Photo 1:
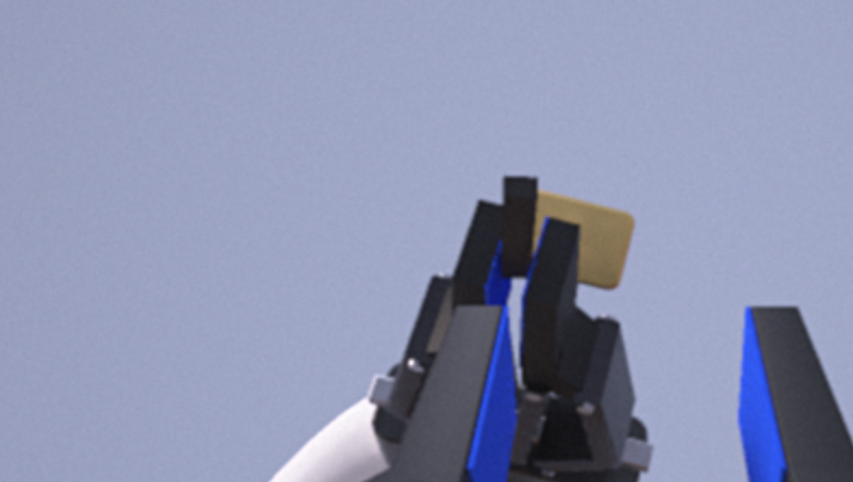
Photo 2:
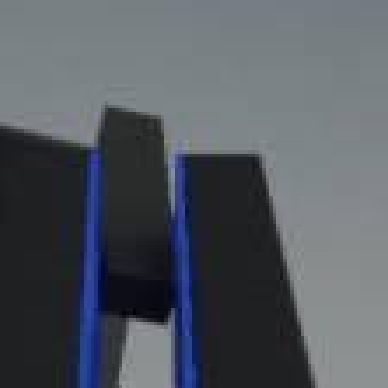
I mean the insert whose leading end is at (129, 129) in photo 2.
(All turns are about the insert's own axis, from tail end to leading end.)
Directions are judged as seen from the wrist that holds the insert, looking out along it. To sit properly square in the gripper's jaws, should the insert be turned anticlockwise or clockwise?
Anticlockwise
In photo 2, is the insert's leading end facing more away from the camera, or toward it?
Away
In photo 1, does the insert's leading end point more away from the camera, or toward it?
Toward
